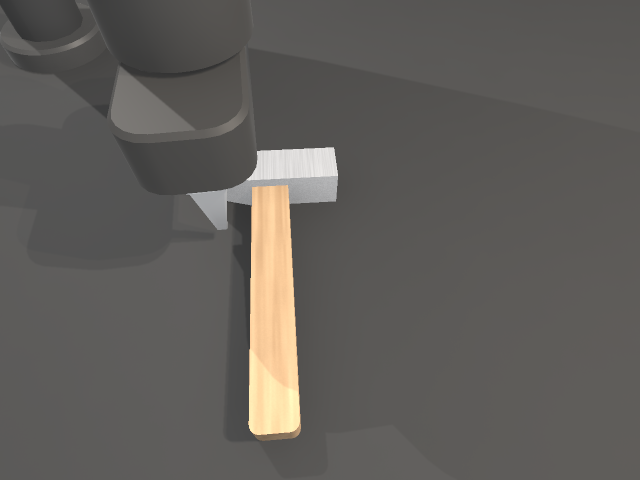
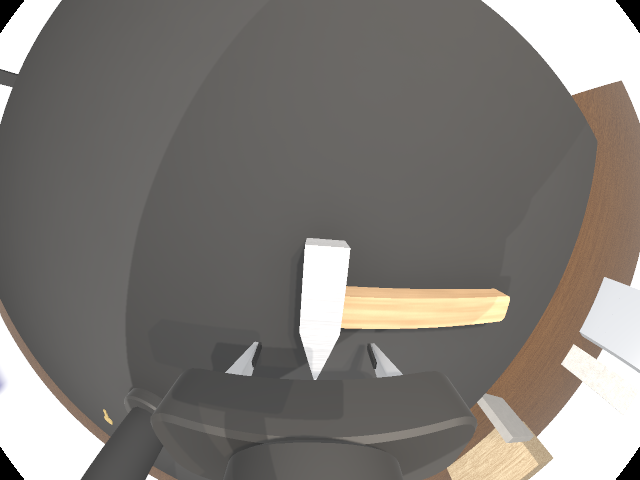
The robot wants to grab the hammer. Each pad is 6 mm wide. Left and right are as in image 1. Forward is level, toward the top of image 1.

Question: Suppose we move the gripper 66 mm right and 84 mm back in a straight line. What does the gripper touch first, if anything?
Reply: The hammer
